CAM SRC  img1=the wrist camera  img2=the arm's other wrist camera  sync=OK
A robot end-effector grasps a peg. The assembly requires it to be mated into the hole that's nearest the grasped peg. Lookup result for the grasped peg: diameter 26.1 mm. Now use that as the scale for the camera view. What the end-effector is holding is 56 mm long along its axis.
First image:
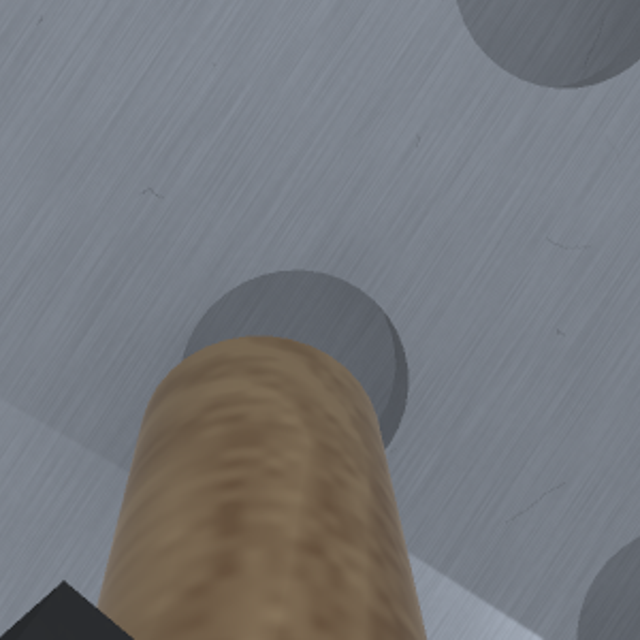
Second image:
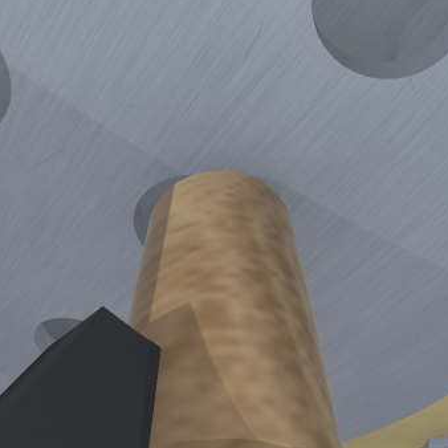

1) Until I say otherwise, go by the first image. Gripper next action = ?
Tilt the peg's back end 7° to the right and 9° nearer to the camera, pivoting on its tip. Move the peg 5.5 mm to the right and 3.3 mm nearer to the camera. Then slide it straight in.
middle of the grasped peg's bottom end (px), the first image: x=260, y=446
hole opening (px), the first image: x=294, y=384
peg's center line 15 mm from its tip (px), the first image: x=259, y=540
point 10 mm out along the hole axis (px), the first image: x=305, y=416
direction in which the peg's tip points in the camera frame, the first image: [0.01, -0.23, 0.97]
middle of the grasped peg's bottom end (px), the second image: x=220, y=234
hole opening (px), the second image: x=199, y=228
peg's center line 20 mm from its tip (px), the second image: x=220, y=302
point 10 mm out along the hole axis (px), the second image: x=194, y=264
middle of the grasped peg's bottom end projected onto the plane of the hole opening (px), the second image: x=222, y=212
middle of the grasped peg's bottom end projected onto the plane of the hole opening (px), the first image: x=255, y=424
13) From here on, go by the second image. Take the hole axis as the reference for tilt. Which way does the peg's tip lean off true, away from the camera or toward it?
Away
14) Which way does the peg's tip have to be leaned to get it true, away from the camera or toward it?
Toward
